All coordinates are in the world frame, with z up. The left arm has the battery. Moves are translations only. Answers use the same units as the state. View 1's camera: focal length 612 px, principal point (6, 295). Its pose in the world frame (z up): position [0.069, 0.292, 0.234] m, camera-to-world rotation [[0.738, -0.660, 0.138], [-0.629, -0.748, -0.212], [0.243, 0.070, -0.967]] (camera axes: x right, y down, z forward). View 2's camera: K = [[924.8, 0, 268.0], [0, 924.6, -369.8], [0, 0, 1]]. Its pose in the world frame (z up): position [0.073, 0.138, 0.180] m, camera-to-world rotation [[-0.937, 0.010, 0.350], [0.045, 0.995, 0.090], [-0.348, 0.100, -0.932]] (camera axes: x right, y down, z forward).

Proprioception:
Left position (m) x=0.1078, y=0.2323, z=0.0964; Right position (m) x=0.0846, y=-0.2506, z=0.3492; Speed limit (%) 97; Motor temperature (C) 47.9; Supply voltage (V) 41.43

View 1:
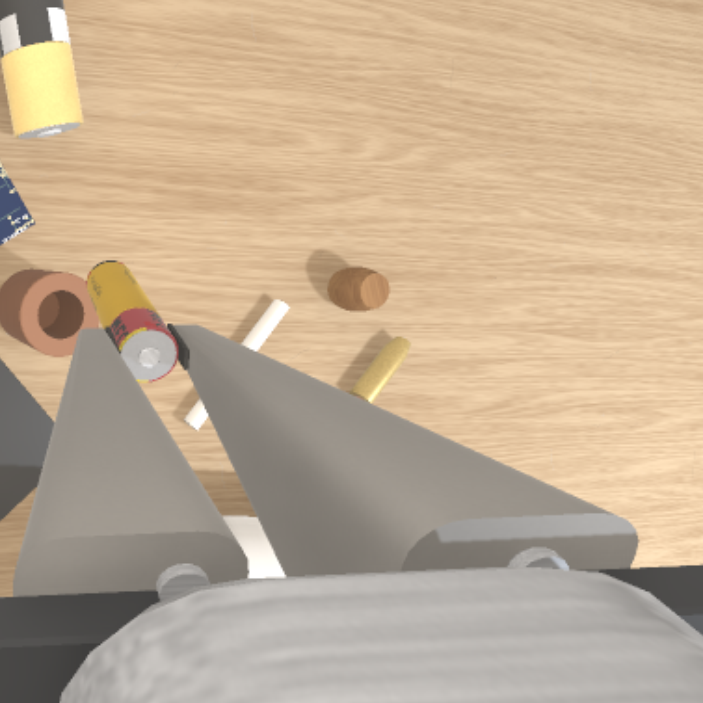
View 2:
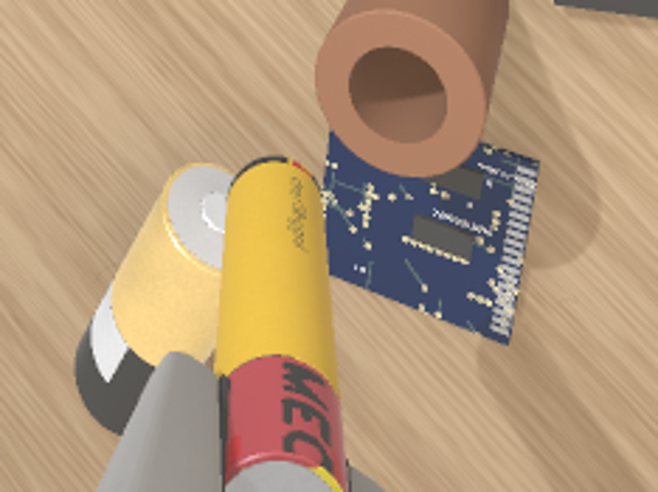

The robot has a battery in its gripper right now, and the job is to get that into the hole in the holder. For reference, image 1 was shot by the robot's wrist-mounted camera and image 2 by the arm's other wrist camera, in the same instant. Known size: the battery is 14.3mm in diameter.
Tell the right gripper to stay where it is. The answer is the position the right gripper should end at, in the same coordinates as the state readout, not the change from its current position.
x=0.0846, y=-0.2506, z=0.3492
